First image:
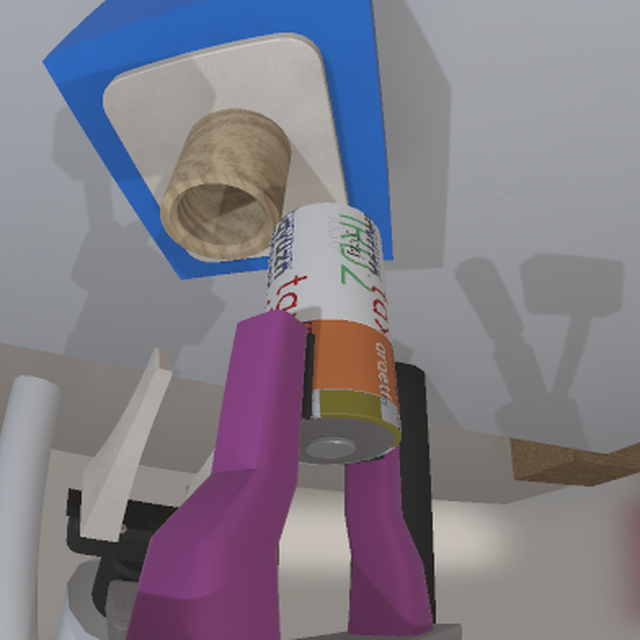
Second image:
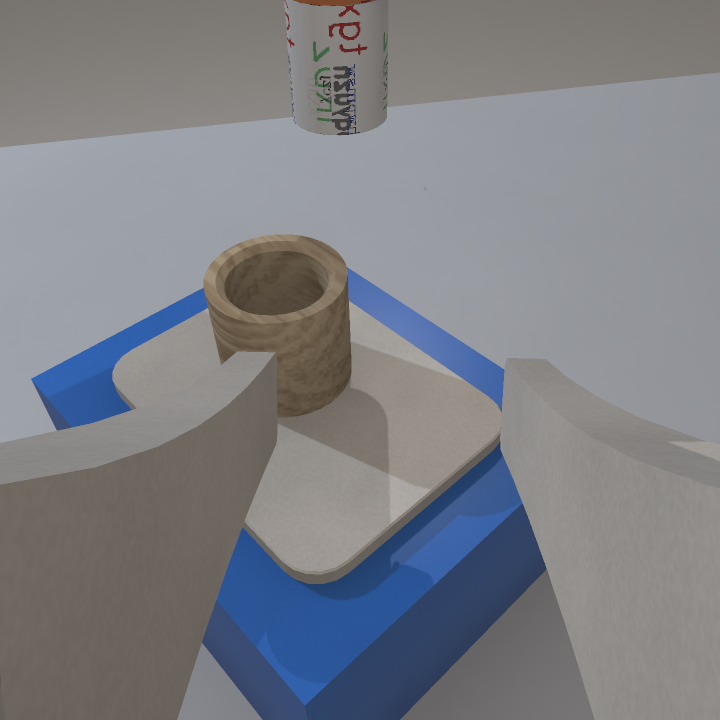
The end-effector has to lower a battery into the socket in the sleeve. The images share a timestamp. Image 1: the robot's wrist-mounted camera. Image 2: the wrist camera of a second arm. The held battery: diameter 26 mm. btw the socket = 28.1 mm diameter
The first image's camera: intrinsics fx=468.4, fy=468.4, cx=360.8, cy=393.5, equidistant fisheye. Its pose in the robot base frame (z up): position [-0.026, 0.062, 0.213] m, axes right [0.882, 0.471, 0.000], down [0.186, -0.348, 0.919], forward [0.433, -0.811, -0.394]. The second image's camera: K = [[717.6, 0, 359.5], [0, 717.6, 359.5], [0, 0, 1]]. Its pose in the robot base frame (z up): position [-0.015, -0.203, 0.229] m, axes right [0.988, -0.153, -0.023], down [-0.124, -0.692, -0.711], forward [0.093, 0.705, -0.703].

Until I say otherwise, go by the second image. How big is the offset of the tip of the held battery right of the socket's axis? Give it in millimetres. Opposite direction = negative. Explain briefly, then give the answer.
Tip at (340, 117), socket at (275, 275)
Gap along the axis ≈ 26.9 mm
Pushed straight in, it lands at (343, 201)
Its miss has a component of 73.9 px right
Scale that way ≈ 3.52 px/mm
Offset = 73.9 / 3.52 = 21.0 mm
Final answer: 21.0
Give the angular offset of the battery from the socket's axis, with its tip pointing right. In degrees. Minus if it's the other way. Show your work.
Tip at (340, 117)
20 mm back along its center line: (337, 40)
If it were straight, that would be at (336, 42)
The difference has a component of 1.5 px right
At about 3.89 px/mm, that's 1.5 / 3.89 = 0.4 mm
Its rear end leans asin(0.4 / 20) = 1° that way, so its tip points left
Final answer: -1
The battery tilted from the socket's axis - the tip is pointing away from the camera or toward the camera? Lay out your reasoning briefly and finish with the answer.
Tip at (340, 117)
20 mm back along its center line: (337, 40)
If it were straight, that would be at (336, 42)
The difference has a component of 2.3 px away from the camera
At about 1.52 px/mm, that's 2.3 / 1.52 = 1.5 mm
Its rear end leans asin(1.5 / 20) = 4° that way, so its tip points toward the camera
Final answer: Toward
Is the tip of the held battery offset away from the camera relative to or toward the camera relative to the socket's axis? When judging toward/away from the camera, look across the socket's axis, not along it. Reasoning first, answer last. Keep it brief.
The second image: tip at (340, 117), socket at (275, 275)
The first image: tip at (325, 243), socket at (219, 221)
Let g be the gap along the axis, d the offset away from the second image's camera, and s the offset to the right in the second image
s ≈ 21.0 mm
In the second image it looks 41.0 mm out along the axis: 0.79 g + 0.61 d - 0.04 s = 41.0
In the first image it looks -0.8 mm out along the axis: 0.74 g - 0.67 d + 0.09 s = -0.8
Solving: g = 26.9 mm, d = 33.7 mm
Final answer: Away
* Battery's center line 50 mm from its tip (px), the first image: (330, 444)
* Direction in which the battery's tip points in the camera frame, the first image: [-0.06, -0.89, 0.44]
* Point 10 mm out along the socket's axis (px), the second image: (271, 245)
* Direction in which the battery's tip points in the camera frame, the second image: [0.01, 0.76, 0.65]
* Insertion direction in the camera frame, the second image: [0.02, 0.71, 0.70]
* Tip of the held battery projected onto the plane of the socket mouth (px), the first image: (330, 171)
